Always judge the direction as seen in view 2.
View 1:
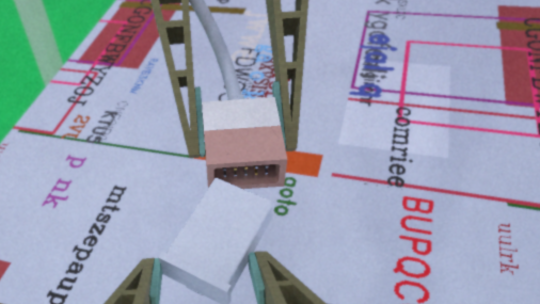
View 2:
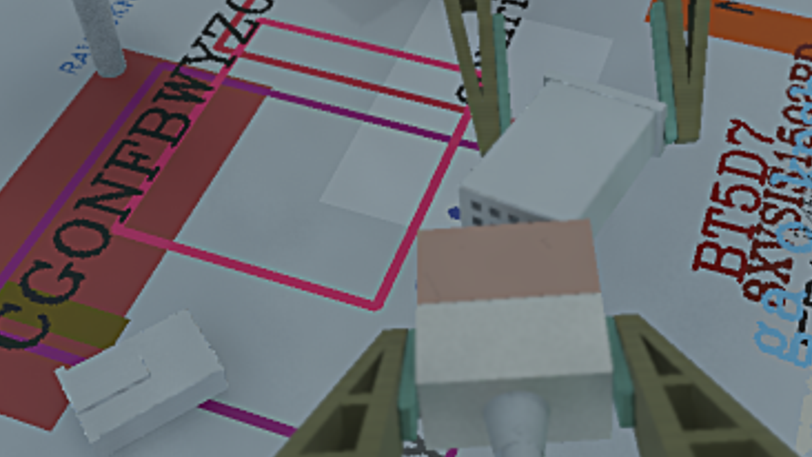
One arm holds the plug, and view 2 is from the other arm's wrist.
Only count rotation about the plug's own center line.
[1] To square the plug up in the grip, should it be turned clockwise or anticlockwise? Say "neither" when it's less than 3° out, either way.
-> neither
